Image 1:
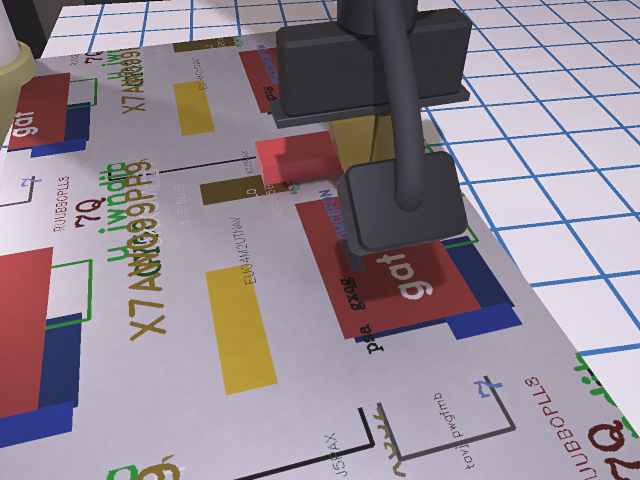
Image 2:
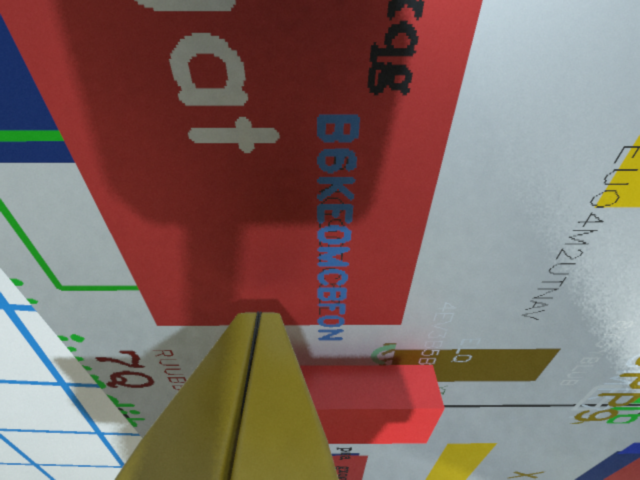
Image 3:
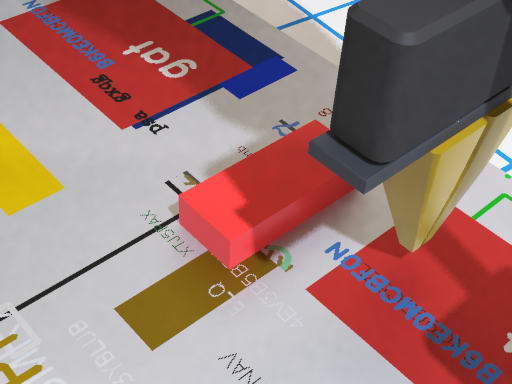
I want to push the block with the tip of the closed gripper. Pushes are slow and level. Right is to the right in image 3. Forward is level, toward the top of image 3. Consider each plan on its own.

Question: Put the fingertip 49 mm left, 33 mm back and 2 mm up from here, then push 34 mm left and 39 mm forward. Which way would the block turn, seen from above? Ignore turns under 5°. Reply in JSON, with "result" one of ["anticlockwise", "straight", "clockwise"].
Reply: {"result": "clockwise"}

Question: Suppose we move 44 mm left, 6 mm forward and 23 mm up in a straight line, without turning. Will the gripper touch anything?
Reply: No.

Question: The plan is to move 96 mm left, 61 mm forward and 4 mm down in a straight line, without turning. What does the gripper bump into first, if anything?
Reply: The block

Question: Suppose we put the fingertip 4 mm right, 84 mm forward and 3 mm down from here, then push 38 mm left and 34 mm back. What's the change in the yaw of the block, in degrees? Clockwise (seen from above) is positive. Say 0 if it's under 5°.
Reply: 0

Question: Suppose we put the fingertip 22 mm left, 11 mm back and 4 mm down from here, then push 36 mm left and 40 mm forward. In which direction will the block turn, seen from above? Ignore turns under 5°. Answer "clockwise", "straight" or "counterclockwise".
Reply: straight

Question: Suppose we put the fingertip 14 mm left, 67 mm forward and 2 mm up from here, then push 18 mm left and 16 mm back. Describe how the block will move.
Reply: It slides along with almost no turn.

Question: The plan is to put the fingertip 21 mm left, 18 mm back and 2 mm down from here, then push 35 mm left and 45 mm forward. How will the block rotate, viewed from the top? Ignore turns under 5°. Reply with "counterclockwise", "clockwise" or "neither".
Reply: neither

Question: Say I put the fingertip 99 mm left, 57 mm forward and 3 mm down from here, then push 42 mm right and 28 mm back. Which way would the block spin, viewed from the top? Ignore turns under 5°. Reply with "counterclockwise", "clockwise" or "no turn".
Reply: no turn

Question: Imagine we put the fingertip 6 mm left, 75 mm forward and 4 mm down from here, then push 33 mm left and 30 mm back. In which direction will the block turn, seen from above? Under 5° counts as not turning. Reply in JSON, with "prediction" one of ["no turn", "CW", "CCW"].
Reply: {"prediction": "no turn"}

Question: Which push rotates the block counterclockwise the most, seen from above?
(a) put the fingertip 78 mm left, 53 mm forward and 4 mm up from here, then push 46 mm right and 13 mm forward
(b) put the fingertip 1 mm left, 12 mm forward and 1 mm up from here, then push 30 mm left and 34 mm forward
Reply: (b)

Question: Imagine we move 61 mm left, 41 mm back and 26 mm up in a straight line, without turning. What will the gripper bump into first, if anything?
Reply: Nothing

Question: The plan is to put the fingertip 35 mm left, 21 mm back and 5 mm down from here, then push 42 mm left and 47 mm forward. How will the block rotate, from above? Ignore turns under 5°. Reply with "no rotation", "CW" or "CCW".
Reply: CW

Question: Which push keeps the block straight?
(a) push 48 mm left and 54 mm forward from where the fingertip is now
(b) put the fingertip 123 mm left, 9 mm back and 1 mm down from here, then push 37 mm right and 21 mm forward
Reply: (b)

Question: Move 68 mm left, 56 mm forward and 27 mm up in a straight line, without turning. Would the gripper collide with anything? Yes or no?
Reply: No
